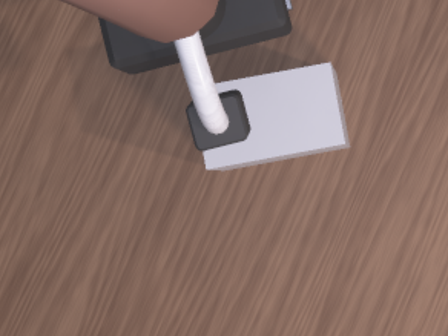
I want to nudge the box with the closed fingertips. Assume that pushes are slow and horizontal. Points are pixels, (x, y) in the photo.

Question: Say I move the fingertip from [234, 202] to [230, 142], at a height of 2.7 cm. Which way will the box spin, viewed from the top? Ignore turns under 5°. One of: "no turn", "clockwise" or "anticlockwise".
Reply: clockwise
